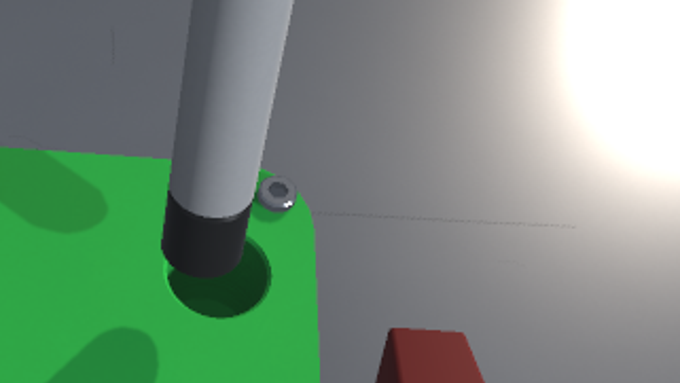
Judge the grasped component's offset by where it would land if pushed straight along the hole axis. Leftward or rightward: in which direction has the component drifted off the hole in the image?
Leftward
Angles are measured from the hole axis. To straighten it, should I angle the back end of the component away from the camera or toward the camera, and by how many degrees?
Toward the camera, 10 degrees
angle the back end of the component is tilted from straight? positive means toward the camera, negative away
-10°
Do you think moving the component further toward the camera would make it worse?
Yes
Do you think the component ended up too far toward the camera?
Yes
